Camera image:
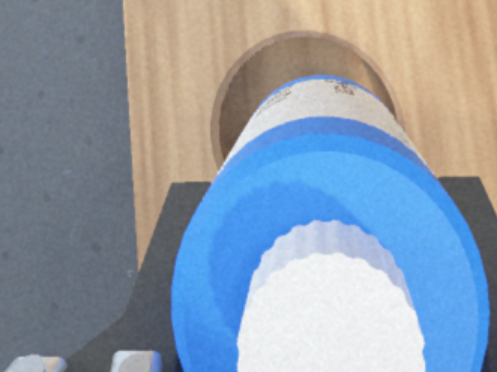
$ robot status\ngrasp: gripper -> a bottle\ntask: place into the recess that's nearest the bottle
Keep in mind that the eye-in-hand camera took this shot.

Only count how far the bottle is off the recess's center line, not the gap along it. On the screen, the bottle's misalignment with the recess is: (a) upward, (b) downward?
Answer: (b) downward

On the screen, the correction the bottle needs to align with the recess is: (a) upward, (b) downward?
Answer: (a) upward

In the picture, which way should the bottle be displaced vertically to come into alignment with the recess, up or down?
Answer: Up

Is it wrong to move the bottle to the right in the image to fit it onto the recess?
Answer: Yes

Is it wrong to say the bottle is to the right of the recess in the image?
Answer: No

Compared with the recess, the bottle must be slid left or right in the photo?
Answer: Left

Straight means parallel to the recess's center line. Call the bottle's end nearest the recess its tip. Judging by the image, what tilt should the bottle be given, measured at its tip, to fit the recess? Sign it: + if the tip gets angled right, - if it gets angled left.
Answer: 10°

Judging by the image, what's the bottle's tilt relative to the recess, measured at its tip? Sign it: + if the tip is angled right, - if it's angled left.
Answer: -10°

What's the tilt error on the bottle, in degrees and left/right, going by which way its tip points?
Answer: 10° left
